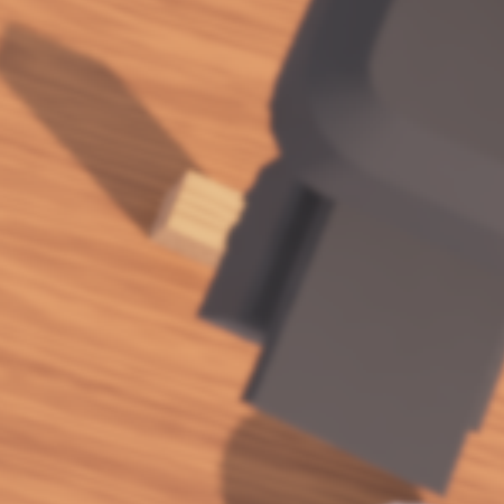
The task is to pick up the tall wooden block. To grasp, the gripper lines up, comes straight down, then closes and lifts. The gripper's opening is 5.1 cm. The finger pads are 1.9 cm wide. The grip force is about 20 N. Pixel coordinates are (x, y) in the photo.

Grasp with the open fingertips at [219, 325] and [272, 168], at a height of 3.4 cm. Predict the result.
It's held firmly, and lifts cleanly.
